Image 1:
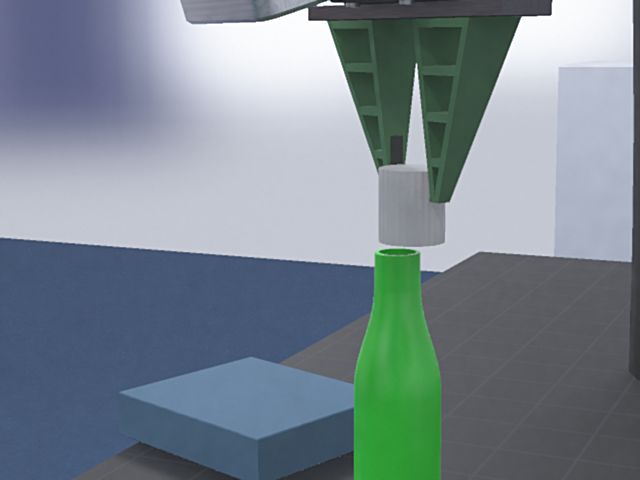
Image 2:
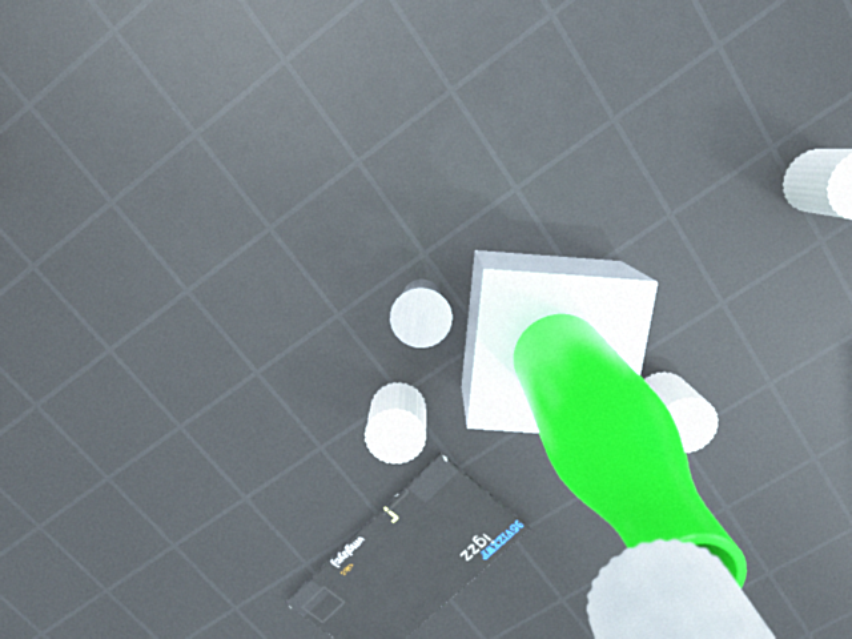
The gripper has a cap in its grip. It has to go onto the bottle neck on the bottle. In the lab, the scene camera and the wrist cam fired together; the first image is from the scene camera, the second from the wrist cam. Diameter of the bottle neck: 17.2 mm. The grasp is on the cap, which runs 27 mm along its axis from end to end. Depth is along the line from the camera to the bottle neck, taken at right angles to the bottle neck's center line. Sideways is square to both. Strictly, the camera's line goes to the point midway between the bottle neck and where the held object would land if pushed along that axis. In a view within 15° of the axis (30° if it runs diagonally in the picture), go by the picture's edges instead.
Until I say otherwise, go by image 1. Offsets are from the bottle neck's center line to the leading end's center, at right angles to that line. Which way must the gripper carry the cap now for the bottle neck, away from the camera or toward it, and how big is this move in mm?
Away from the camera, 6.9 mm.

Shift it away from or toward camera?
Away

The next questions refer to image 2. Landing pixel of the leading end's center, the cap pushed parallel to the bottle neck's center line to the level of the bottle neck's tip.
(648, 579)

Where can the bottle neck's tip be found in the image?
(697, 576)

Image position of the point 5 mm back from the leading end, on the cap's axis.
(671, 624)

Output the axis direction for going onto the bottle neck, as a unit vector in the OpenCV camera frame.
[0.00, -0.28, 0.96]

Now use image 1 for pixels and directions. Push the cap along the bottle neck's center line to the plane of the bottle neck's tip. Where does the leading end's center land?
(411, 255)

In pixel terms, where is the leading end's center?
(411, 241)

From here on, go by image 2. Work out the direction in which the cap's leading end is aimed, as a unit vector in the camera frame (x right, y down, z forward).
[0.00, -0.29, 0.96]

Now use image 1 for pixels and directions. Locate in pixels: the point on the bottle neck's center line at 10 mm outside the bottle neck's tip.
(397, 225)

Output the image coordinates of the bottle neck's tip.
(397, 251)

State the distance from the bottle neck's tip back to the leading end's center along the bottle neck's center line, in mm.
5.2 mm

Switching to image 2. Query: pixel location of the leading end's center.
(659, 601)
